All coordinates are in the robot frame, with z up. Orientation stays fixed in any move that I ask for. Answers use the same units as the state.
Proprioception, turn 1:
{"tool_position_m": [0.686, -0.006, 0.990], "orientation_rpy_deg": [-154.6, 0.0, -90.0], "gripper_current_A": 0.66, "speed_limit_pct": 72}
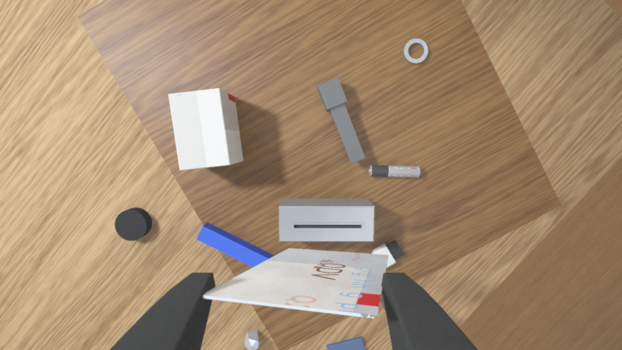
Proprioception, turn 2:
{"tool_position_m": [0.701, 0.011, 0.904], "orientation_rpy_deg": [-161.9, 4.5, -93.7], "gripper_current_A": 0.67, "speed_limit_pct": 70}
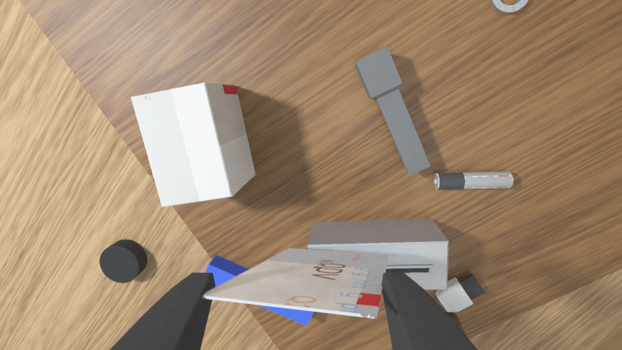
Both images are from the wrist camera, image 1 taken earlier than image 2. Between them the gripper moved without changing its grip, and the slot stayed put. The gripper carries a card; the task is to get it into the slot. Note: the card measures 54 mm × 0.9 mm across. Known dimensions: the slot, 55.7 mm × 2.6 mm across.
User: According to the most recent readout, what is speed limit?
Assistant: 70%

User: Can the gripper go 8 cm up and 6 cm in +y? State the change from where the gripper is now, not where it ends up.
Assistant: [0.000, 0.060, 0.080]

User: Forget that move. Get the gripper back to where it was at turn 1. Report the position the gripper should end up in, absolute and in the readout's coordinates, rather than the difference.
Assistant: [0.686, -0.006, 0.990]
